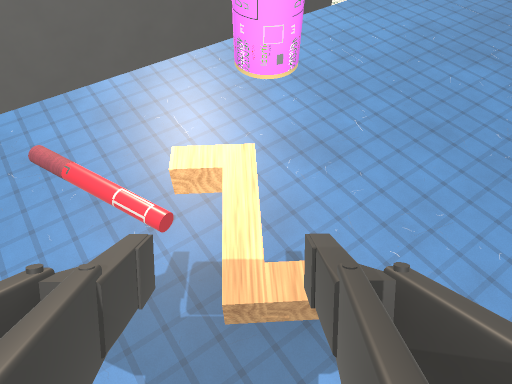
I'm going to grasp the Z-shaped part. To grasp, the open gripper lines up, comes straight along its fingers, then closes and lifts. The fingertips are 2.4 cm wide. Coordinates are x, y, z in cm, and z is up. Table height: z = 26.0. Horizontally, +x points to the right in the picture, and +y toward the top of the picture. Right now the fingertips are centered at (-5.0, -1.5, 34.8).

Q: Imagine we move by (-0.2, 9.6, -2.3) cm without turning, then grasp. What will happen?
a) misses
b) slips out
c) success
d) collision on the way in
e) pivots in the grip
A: a
